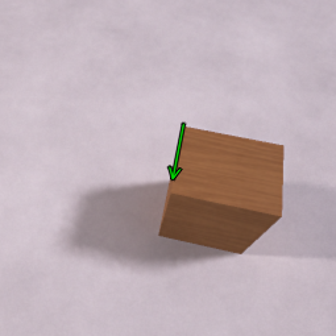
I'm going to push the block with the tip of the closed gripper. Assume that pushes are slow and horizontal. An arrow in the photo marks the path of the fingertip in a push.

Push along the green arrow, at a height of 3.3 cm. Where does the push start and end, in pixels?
From (183, 124) to (172, 178)

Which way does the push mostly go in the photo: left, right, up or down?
down

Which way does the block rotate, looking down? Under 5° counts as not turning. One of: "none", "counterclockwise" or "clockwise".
counterclockwise
